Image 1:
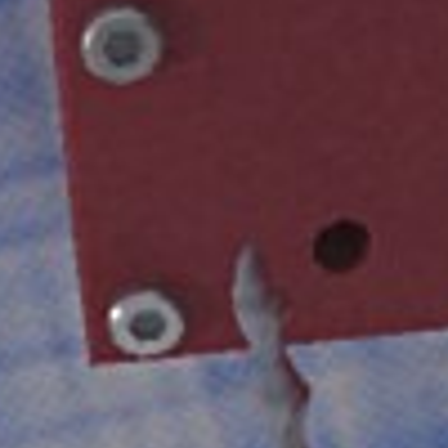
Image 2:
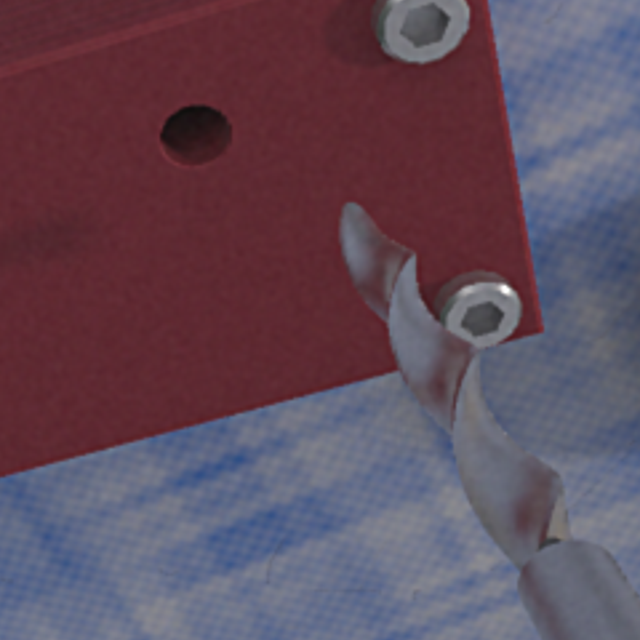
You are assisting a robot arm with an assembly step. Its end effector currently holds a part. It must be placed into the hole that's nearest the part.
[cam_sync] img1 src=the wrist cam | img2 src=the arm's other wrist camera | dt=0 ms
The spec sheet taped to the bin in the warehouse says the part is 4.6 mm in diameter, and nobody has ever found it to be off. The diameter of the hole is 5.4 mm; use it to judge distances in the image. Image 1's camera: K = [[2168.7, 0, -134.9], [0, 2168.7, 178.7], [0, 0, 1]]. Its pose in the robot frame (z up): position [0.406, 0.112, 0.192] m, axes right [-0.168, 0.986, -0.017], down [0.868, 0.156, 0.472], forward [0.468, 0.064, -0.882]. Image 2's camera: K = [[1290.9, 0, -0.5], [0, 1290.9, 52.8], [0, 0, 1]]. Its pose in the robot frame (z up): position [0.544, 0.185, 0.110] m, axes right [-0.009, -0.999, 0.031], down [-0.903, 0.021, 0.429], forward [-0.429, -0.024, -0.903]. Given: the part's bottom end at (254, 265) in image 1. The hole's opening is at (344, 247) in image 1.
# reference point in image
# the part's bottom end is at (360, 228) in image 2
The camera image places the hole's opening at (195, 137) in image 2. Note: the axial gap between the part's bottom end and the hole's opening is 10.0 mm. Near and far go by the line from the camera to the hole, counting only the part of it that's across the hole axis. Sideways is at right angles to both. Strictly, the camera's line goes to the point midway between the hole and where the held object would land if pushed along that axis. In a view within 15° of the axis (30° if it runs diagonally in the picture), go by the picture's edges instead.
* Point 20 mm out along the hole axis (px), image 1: (387, 370)
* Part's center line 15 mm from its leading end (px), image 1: (279, 379)
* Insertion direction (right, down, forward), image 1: [0.02, -0.47, 0.88]
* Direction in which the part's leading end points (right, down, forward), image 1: [0.01, -0.56, 0.83]
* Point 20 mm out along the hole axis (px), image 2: (248, 291)
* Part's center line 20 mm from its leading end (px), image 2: (456, 391)
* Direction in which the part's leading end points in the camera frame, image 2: [-0.01, -0.33, 0.94]
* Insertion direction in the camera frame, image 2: [-0.03, -0.43, 0.90]
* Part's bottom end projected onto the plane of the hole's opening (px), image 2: (324, 158)
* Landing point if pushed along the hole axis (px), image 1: (238, 209)
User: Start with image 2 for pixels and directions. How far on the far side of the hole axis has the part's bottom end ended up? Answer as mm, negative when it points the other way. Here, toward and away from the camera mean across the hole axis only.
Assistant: 6.2
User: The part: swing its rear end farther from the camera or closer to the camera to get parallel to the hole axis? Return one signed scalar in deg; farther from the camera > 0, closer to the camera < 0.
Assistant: 6
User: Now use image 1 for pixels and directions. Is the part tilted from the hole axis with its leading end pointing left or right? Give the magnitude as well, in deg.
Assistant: 2° right
